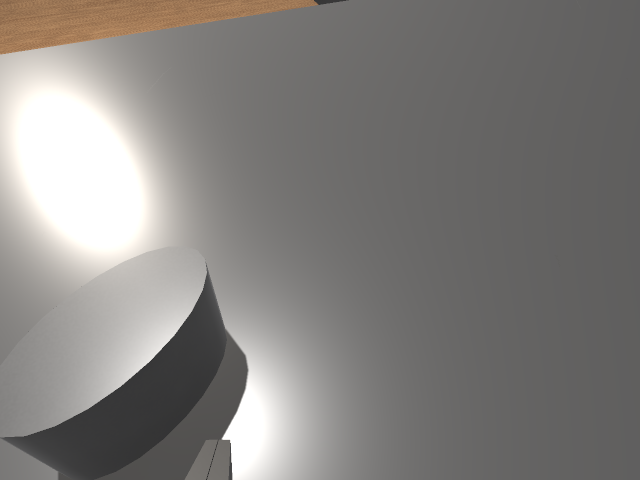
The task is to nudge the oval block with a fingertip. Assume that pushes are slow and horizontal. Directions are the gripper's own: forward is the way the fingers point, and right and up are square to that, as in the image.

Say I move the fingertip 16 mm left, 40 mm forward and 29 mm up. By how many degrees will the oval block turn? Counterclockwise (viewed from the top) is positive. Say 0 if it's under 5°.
25

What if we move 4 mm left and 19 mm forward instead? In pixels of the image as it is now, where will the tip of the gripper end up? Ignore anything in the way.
(220, 409)
